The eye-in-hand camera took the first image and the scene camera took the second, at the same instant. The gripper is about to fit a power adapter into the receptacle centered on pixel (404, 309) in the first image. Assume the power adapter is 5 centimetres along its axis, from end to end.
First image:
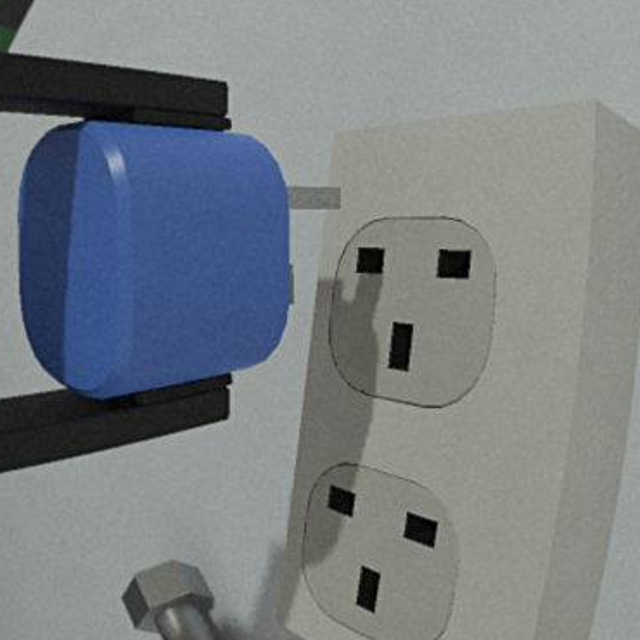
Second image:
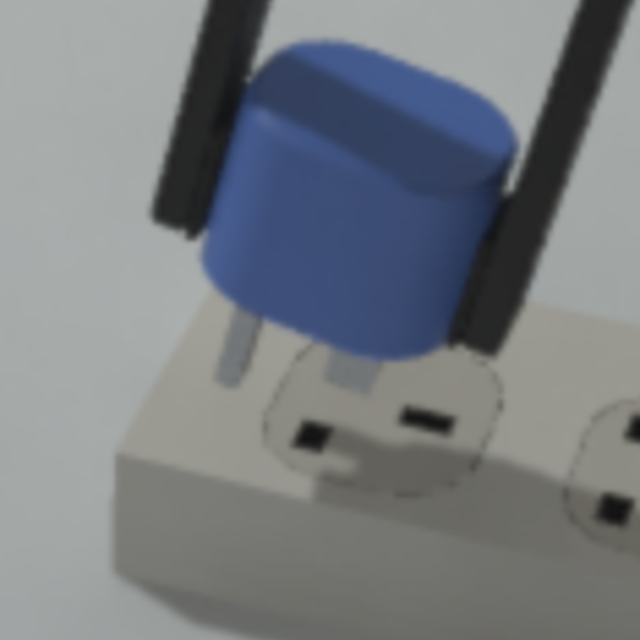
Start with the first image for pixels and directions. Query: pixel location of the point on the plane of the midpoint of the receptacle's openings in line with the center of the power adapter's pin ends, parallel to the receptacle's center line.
(353, 257)
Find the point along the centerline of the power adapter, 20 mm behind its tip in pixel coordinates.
(210, 250)
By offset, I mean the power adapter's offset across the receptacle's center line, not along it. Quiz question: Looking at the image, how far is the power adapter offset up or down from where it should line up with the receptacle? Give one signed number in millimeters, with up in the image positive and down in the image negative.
+9.1 mm
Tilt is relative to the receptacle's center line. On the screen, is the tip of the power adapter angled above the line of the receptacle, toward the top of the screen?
Yes
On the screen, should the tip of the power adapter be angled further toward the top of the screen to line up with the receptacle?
No
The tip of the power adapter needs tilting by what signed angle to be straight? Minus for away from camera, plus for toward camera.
+6°
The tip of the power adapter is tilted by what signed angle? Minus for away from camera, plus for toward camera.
-6°
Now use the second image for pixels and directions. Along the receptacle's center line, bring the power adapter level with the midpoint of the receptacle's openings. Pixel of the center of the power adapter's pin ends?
(300, 453)
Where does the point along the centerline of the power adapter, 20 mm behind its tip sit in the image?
(336, 267)
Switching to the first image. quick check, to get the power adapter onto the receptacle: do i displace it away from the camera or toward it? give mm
toward the camera, 16.6 mm
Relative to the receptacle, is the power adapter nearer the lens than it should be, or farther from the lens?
Farther
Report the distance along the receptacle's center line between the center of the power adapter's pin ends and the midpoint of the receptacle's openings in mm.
18.7 mm
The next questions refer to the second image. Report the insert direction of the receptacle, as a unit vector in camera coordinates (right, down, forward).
[-0.05, 0.80, 0.60]
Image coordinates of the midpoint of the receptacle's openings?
(384, 410)
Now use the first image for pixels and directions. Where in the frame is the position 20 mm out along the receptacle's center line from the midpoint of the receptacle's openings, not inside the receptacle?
(333, 301)
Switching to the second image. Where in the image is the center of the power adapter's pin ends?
(305, 366)
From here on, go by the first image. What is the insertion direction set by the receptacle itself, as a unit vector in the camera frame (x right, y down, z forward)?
[0.74, 0.18, 0.65]
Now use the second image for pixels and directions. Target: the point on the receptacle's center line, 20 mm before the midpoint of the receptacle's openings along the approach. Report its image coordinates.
(392, 317)
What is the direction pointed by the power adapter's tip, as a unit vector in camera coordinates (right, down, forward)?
[-0.25, 0.80, 0.55]
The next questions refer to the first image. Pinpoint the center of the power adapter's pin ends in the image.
(288, 246)
